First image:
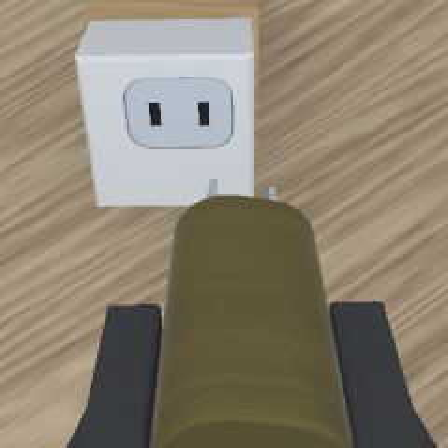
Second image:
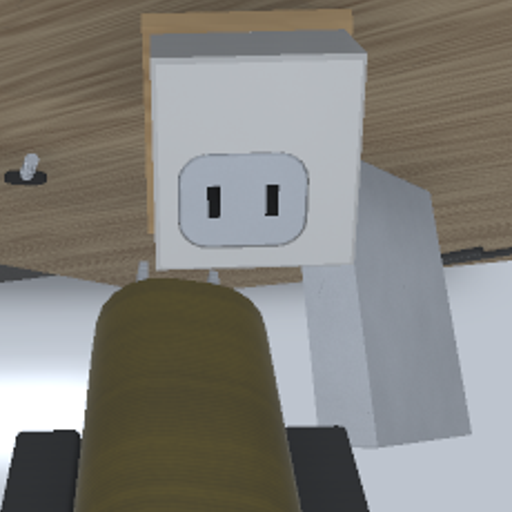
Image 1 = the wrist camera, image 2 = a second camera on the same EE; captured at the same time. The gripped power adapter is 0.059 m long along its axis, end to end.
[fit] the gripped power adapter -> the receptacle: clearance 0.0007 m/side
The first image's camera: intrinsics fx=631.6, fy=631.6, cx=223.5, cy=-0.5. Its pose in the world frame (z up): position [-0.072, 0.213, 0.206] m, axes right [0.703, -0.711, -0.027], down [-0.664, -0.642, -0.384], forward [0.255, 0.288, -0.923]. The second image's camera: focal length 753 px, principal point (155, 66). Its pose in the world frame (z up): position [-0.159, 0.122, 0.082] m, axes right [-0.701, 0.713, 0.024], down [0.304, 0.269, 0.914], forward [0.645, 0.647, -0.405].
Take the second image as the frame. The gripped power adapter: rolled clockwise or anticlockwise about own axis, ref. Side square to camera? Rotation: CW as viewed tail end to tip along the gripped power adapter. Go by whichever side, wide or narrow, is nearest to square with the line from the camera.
Clockwise
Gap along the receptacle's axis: 29.1 mm
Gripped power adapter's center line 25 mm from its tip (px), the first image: (243, 283)
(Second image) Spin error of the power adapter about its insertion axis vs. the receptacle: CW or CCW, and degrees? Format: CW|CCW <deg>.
CW 10.4
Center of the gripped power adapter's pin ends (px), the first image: (240, 193)
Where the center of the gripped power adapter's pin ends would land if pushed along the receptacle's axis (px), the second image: (171, 203)
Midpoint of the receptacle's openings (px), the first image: (179, 114)
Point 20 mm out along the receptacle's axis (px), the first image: (172, 165)
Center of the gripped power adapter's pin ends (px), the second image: (176, 279)
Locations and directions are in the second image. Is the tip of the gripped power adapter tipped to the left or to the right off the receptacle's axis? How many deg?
1.3 degrees right
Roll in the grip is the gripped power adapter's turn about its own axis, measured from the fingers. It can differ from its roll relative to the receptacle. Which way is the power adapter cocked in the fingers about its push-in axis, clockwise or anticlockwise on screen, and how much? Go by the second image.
clockwise, 10.4°
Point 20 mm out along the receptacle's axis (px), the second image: (255, 250)
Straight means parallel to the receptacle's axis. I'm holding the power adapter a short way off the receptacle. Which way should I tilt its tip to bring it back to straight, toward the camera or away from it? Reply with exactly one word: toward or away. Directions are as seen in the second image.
away
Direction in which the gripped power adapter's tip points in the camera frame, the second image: [0.00, -0.37, 0.93]
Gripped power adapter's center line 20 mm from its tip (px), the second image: (178, 359)
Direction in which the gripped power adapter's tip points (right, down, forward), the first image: [0.00, -0.37, 0.93]
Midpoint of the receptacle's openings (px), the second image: (243, 201)
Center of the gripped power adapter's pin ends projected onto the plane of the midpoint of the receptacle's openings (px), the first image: (239, 113)
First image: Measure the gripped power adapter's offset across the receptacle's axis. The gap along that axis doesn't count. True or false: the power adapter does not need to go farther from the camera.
False
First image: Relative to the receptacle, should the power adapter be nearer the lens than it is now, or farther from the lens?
Farther
